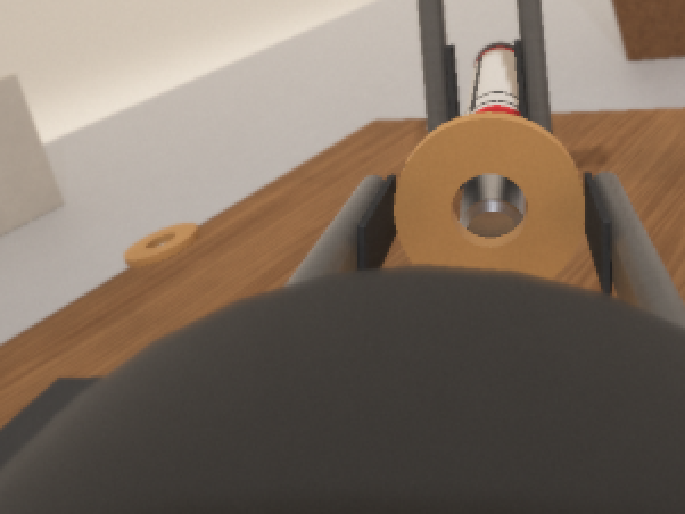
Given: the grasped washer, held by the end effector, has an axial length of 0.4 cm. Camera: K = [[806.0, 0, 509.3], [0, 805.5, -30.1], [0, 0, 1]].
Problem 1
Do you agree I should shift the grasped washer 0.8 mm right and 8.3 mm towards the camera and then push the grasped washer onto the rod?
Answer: Not yet. That move goes the wrong way. Move the grasped washer 0.8 mm right and 8.3 mm away from the camera. Then slide it straight on.
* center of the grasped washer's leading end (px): (490, 201)
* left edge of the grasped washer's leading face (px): (397, 197)
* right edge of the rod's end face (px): (519, 238)
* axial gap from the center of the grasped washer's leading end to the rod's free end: 1.3 mm
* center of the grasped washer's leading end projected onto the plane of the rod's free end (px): (490, 199)
